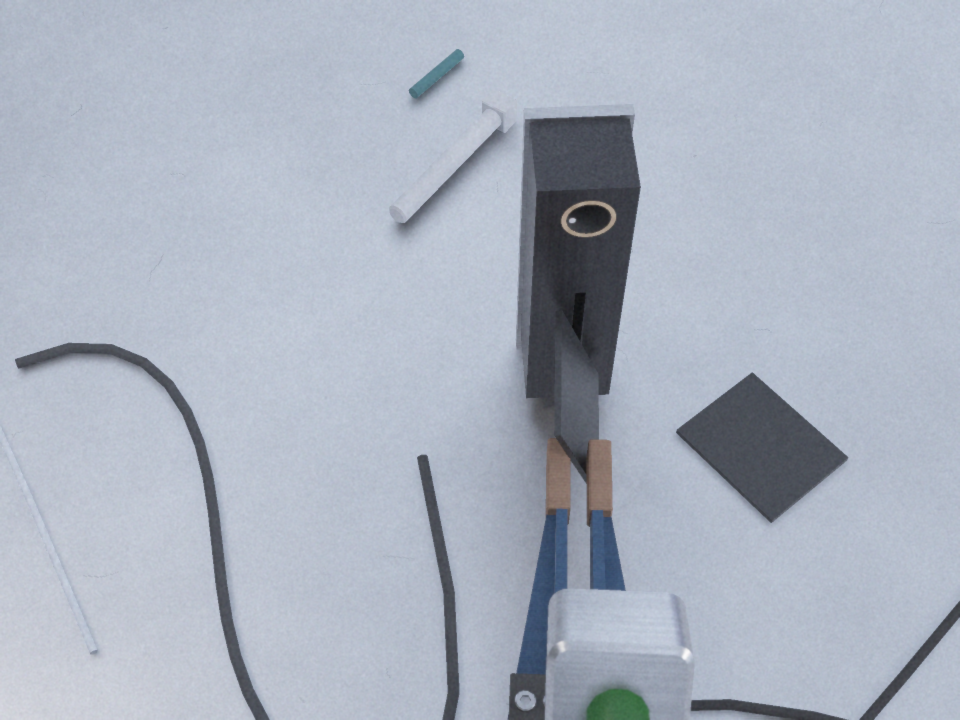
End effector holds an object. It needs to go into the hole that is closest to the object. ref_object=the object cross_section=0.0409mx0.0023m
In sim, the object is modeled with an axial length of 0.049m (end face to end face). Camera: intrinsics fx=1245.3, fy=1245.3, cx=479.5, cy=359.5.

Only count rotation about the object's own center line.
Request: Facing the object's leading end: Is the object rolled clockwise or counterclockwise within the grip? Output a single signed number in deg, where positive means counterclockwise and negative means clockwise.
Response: -22
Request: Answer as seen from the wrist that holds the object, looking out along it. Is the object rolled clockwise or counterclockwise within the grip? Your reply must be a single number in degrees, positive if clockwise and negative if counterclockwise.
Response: -22
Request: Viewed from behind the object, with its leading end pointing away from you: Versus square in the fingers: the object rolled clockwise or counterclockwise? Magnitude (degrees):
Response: counterclockwise, 22 deg
